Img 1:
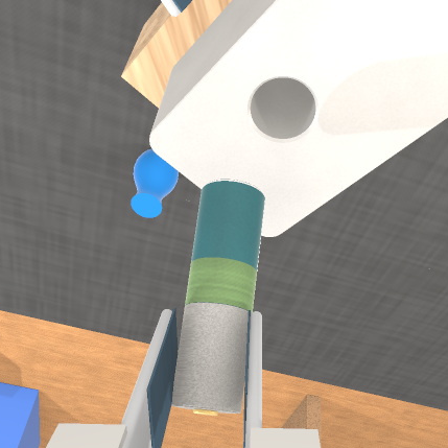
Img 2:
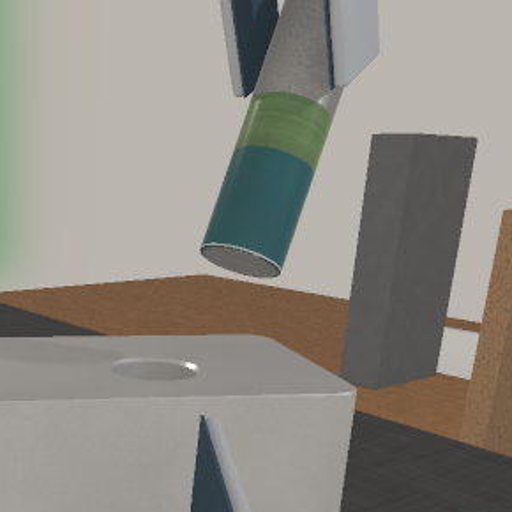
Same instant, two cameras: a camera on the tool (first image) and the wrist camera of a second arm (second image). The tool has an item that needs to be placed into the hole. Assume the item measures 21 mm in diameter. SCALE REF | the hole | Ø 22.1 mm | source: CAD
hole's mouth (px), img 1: (282, 111)
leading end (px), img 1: (233, 194)
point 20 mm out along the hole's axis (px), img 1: (280, 145)
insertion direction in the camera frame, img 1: [0.06, -0.78, 0.62]
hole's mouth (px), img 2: (154, 368)
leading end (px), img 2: (239, 263)
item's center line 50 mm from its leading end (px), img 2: (303, 75)
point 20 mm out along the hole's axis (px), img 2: (158, 290)
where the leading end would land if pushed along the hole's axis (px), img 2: (230, 367)
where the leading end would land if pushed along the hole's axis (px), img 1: (240, 146)

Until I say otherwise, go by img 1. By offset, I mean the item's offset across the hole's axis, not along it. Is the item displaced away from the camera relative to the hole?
Yes

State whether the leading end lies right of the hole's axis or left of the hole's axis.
left

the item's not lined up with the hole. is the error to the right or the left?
to the left

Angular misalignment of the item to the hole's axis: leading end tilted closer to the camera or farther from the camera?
closer

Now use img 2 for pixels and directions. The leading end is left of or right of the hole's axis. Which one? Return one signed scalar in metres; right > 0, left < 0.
0.0196

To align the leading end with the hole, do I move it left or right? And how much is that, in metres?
left, 0.0196 m
